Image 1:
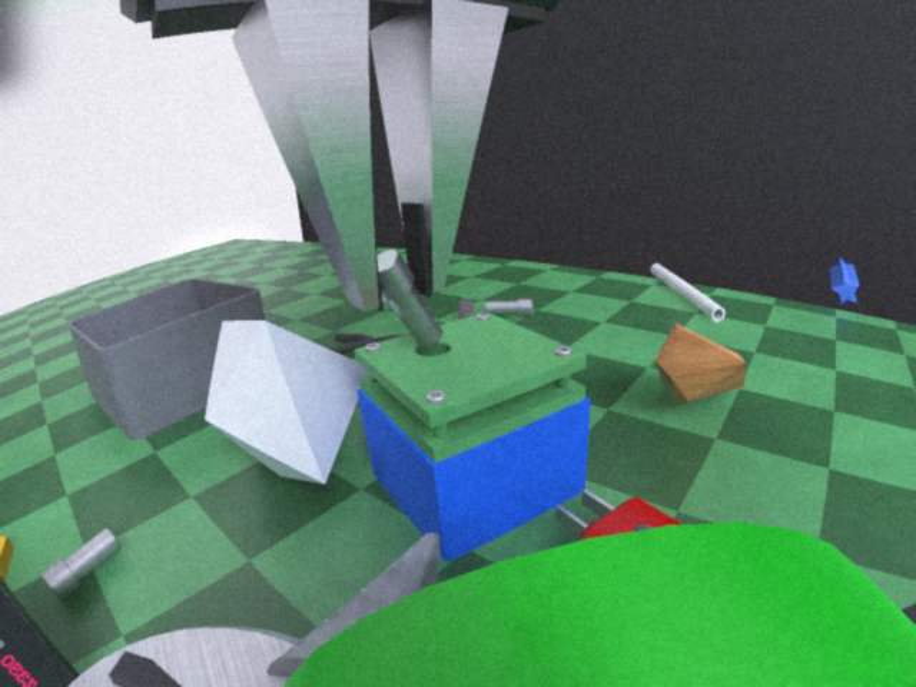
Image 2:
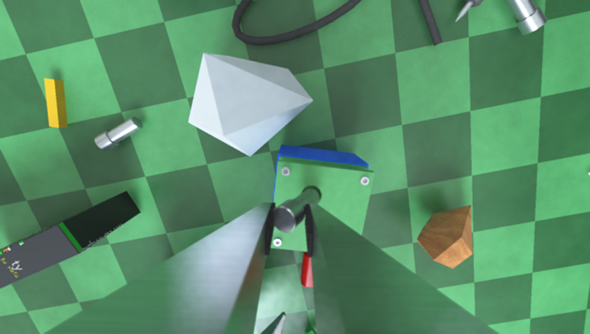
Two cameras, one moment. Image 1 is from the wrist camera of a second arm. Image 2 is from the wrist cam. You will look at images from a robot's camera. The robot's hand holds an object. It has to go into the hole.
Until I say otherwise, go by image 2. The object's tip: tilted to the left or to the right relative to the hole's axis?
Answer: right

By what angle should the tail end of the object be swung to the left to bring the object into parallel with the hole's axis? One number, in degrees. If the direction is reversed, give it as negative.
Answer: -27

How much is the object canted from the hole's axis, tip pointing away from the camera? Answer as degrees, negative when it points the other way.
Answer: 6

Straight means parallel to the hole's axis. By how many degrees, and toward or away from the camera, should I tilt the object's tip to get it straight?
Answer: 6 degrees, toward the camera.

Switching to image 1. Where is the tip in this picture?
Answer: (430, 338)

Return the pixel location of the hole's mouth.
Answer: (433, 348)

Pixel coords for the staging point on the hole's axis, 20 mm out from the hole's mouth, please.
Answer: (427, 295)

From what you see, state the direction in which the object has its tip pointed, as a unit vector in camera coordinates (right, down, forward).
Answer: [0.43, 0.68, 0.59]

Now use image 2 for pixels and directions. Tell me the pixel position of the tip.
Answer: (311, 196)

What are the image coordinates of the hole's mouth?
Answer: (311, 195)

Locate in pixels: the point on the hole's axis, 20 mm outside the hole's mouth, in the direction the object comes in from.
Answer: (313, 208)

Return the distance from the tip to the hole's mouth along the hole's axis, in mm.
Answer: 4 mm

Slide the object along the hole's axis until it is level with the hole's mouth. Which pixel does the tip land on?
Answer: (311, 194)

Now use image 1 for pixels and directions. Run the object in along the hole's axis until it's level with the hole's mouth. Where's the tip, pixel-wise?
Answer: (431, 347)

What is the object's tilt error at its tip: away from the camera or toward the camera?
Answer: The tip is off by 16° away from the camera.

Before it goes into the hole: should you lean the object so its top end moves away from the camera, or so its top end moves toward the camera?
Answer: away

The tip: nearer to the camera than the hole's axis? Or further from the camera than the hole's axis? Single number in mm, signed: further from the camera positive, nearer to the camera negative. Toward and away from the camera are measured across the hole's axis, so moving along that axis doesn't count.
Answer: 1
